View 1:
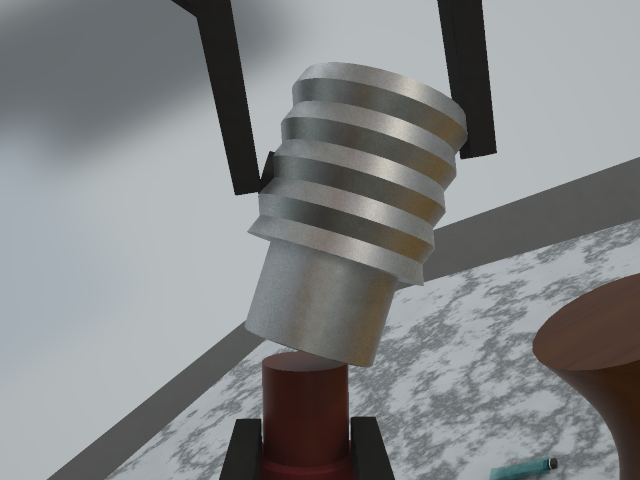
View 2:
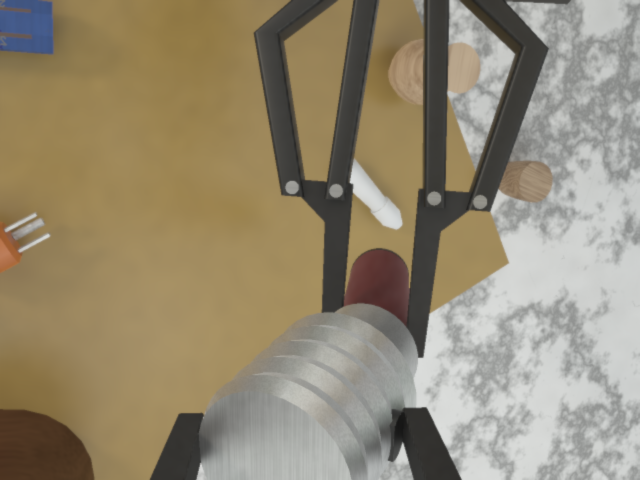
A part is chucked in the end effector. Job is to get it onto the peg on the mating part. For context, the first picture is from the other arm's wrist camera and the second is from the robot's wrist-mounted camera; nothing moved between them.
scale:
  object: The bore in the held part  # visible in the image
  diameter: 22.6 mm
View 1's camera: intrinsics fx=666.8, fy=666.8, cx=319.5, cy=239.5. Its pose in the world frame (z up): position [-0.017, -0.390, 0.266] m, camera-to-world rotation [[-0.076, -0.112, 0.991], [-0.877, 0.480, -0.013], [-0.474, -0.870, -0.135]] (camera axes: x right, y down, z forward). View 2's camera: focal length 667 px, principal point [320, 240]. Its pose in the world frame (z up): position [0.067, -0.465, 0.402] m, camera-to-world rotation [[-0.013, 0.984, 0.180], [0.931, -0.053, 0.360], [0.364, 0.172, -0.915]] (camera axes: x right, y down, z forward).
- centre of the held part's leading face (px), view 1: [308, 346]
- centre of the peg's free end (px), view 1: [305, 360]
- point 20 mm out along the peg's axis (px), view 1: [304, 282]
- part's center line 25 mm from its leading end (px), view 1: [338, 246]
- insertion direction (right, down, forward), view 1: [0.01, 1.00, 0.06]
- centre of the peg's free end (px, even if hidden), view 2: [369, 375]
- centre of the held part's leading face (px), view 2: [368, 350]
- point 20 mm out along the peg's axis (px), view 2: [366, 404]
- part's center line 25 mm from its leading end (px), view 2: [336, 390]
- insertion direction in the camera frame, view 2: [0.12, -0.23, 0.97]
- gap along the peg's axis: 6 mm
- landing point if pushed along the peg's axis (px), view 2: [369, 343]
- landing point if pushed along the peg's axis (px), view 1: [308, 371]
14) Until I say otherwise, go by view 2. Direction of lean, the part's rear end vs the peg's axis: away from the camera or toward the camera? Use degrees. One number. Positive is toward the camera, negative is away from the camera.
-7
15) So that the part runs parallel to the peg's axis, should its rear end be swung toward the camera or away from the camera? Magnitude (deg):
7 degrees toward
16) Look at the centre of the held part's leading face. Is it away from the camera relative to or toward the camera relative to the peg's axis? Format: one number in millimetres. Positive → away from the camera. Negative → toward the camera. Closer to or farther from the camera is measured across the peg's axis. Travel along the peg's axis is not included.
-11
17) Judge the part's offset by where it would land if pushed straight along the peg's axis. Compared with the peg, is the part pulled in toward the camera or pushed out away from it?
Pulled in
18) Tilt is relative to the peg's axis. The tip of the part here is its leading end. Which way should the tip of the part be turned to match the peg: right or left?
Left
